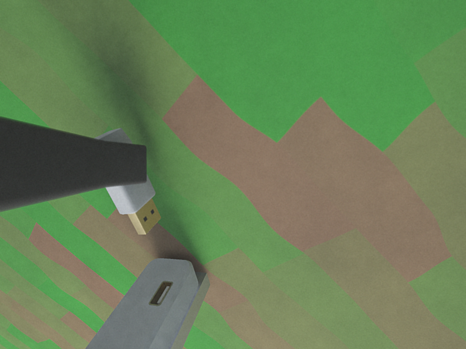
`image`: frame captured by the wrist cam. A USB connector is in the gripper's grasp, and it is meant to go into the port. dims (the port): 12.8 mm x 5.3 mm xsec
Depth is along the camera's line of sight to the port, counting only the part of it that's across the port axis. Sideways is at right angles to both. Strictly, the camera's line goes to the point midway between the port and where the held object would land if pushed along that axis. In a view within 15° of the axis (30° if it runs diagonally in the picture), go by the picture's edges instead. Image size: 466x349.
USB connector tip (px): x=150, y=226
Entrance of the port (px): x=161, y=292
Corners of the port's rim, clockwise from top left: x=163, y=281, x=172, y=282, x=159, y=305, x=149, y=303
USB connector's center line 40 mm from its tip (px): x=108, y=143
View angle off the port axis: 47 deg
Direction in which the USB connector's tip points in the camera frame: [0.29, 0.88, 0.38]
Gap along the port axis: 35.2 mm
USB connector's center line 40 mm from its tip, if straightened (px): x=117, y=141
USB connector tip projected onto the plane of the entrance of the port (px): x=172, y=282
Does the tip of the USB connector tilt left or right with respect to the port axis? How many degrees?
Right, 5 deg
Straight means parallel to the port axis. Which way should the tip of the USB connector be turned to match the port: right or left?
Left
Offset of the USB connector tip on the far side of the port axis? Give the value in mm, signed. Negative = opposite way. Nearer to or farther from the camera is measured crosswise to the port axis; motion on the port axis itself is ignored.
+2.6
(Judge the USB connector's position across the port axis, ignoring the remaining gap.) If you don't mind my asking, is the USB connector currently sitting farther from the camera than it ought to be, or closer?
farther
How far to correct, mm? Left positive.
6.4 mm
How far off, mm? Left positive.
-6.4 mm
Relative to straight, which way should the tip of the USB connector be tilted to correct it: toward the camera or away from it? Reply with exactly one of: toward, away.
away
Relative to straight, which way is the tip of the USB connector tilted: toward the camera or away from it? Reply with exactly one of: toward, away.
toward
